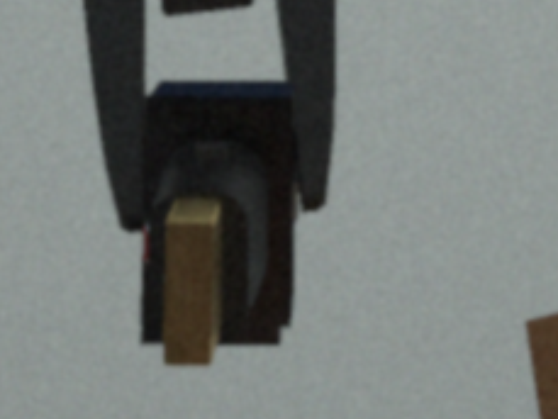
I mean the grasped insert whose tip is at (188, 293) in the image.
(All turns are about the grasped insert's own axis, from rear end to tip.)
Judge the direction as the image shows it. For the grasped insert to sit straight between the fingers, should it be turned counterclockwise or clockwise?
Counterclockwise
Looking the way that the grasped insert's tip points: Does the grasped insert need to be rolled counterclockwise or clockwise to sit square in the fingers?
Clockwise
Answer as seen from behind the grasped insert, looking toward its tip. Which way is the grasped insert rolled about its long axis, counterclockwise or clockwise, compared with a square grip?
Counterclockwise
